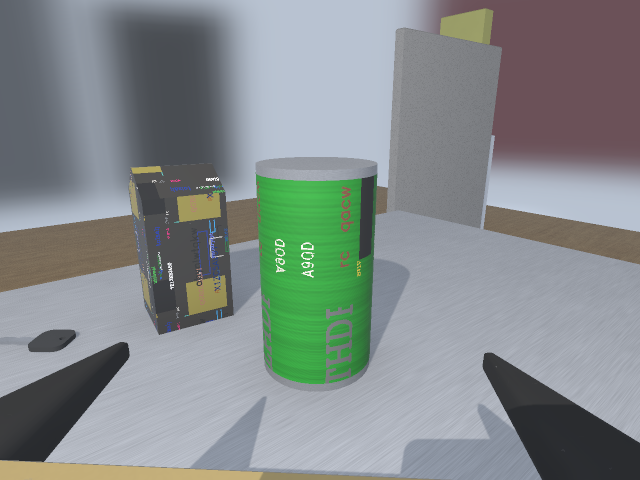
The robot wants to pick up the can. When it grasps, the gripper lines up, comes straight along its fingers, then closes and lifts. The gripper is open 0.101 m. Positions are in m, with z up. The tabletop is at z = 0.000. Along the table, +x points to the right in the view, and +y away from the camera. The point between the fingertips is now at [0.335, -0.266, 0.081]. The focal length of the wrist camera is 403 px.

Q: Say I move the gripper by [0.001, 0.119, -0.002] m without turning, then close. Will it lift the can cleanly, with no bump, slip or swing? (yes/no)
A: yes
